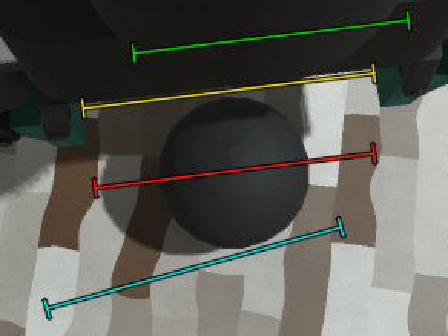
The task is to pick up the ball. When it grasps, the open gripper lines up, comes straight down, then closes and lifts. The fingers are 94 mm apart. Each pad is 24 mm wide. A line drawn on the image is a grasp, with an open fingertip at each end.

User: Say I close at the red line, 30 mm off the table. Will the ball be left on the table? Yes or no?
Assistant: No
